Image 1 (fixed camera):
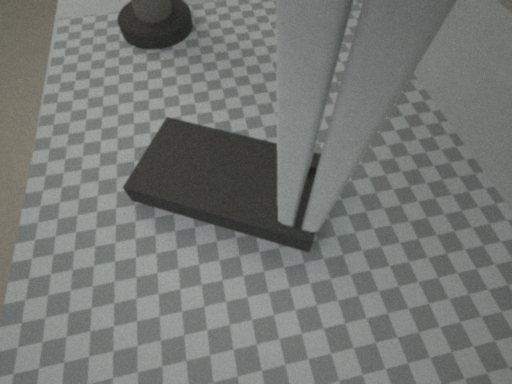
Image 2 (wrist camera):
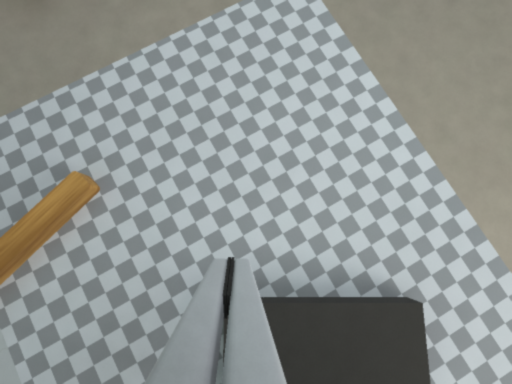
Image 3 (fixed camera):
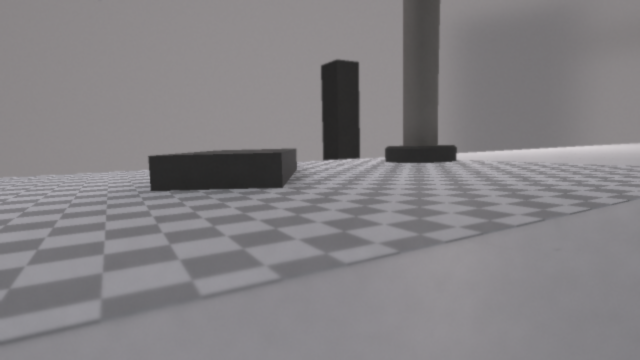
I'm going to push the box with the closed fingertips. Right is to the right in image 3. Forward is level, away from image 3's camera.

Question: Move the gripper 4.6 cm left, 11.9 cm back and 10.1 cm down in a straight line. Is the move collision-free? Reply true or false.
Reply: true
